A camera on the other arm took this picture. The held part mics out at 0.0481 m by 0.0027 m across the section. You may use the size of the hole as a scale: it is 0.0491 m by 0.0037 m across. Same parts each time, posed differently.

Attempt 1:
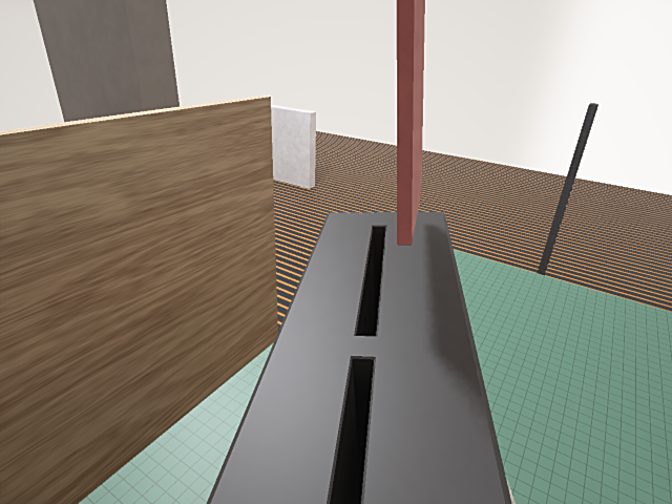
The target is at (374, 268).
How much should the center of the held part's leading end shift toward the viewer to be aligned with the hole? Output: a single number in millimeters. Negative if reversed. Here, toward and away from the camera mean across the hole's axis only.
8.3
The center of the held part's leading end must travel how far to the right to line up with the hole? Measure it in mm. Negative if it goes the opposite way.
-8.8
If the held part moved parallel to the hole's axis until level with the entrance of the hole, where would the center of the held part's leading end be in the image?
(411, 251)

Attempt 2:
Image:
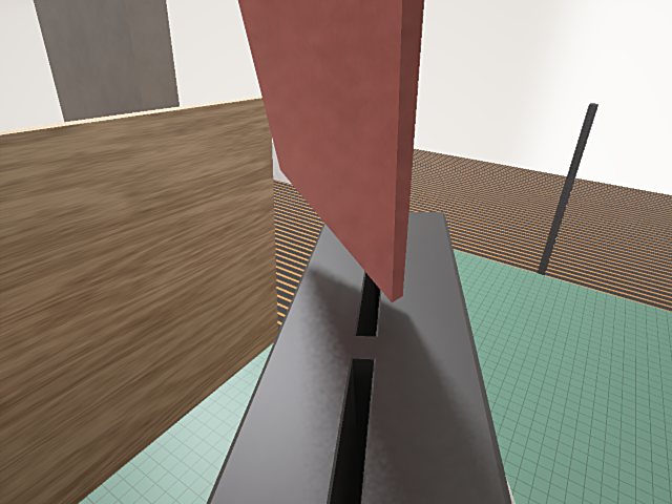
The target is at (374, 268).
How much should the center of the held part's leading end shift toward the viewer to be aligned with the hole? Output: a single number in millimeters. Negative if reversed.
2.2
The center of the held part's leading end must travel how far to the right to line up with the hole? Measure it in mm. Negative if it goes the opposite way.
8.9
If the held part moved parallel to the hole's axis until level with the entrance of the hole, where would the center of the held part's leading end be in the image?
(336, 265)

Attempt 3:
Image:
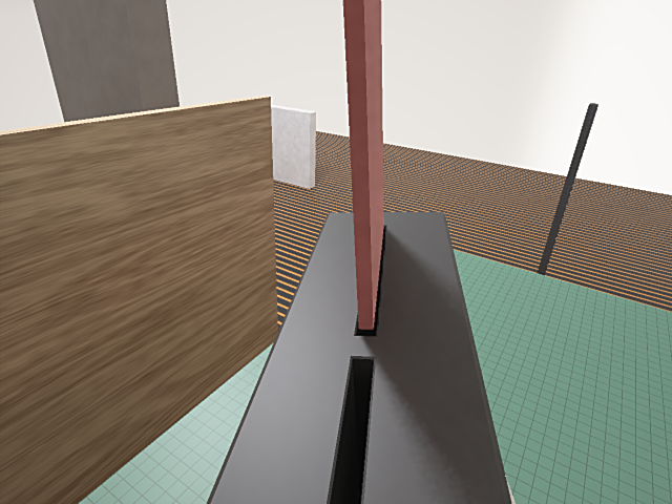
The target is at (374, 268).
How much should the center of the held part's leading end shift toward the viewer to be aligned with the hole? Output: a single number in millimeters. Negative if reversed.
0.0
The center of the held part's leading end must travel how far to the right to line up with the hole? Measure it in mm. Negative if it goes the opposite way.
0.0
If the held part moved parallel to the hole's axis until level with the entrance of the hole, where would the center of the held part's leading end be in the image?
(374, 268)

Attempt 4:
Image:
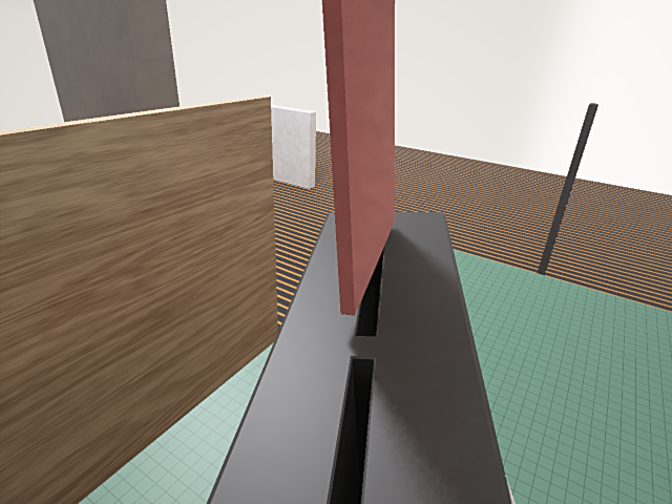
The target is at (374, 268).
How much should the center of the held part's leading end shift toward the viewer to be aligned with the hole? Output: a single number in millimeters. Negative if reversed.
-0.1
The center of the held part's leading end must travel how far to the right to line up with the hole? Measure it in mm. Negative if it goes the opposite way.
0.1
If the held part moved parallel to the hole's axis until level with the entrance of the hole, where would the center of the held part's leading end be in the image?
(373, 268)

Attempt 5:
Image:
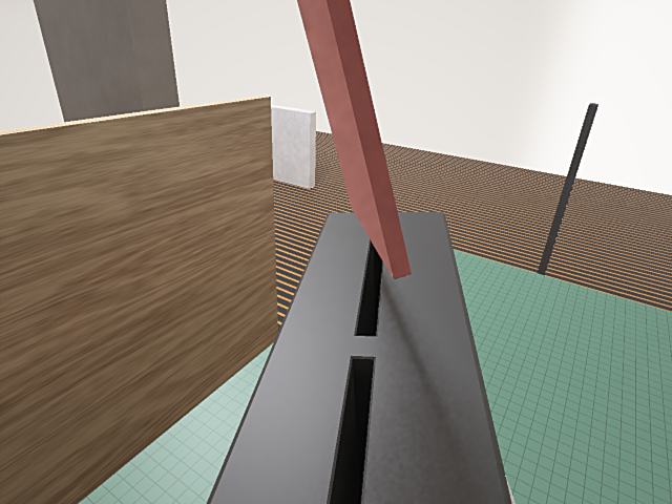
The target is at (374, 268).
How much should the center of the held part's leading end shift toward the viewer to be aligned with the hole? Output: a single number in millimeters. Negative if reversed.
-9.8
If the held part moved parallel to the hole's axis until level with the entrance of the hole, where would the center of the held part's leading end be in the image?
(374, 290)

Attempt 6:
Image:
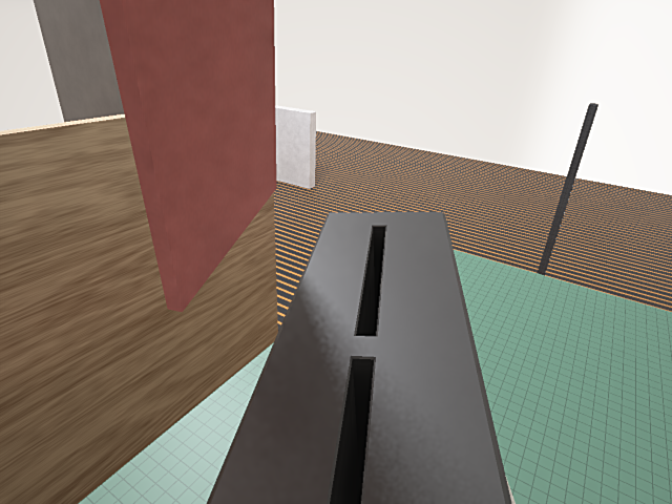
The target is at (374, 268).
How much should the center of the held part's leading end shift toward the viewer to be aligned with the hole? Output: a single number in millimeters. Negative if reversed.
-0.5
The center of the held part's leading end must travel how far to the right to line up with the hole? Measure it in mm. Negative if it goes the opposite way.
30.2
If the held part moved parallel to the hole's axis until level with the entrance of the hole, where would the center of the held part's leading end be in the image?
(243, 283)

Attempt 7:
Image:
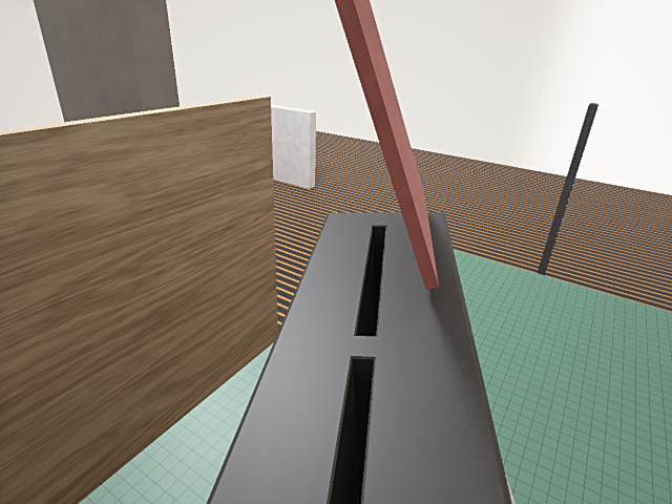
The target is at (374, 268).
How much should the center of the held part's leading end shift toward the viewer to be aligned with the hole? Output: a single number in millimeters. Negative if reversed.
12.4
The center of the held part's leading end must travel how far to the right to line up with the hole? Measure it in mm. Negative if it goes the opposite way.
-12.1
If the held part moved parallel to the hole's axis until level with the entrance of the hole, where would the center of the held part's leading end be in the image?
(424, 244)

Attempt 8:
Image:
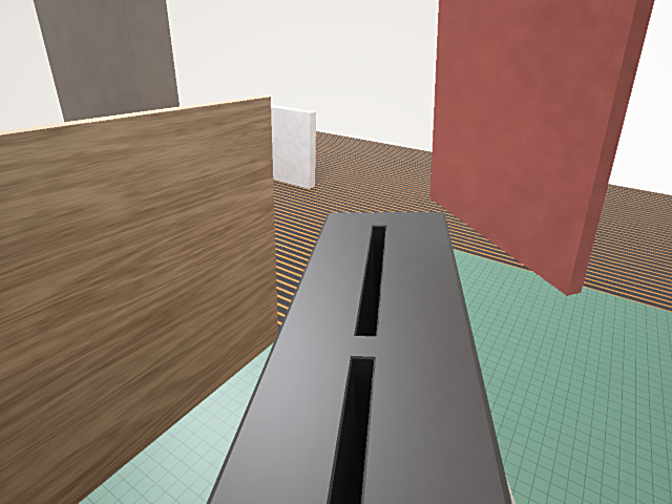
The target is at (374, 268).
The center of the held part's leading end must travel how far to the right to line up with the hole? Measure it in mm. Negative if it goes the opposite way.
-24.3
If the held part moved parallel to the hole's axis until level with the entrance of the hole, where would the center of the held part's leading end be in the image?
(483, 272)
